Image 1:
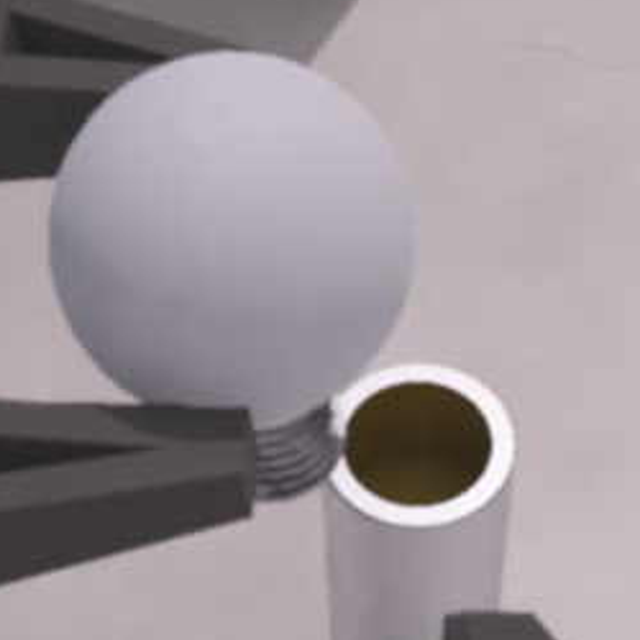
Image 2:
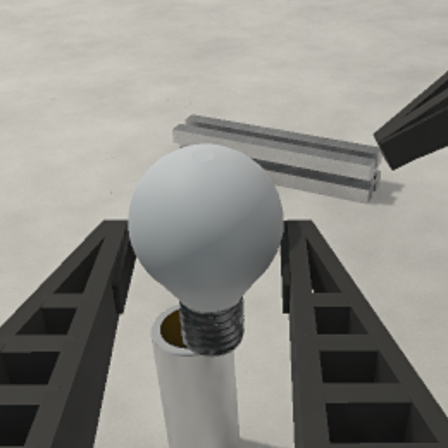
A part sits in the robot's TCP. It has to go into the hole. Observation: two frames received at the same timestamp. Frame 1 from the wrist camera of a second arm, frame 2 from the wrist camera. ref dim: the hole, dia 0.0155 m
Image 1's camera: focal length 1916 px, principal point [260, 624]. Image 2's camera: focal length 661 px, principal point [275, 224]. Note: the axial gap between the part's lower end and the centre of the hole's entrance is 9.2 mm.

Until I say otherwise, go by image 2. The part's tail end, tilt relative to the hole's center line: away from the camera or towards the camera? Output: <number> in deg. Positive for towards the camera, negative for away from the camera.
3
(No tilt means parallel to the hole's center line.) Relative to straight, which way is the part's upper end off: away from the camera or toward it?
Its upper end is off toward the camera.
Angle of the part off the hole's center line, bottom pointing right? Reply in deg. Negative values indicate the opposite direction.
-1
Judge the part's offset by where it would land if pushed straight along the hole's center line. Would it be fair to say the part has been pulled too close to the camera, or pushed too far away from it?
pulled
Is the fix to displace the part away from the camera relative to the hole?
Yes
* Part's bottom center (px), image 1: [275, 444]
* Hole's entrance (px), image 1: [417, 443]
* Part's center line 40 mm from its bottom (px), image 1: [217, 176]
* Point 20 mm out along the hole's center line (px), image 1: [420, 324]
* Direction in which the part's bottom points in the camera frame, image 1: [0.12, 0.44, 0.89]
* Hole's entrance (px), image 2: [191, 326]
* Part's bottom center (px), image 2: [213, 335]
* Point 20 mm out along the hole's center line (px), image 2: [183, 261]
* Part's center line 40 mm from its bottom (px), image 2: [204, 185]
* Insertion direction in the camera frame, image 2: [0.02, 0.84, 0.55]
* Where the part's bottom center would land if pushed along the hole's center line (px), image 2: [216, 365]
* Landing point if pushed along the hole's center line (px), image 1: [280, 494]
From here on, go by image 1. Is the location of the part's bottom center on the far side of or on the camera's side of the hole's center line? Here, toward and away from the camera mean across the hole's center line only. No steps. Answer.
Camera's side
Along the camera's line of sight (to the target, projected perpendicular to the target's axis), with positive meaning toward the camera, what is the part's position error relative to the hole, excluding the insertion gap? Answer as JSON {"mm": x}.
{"mm": 5}
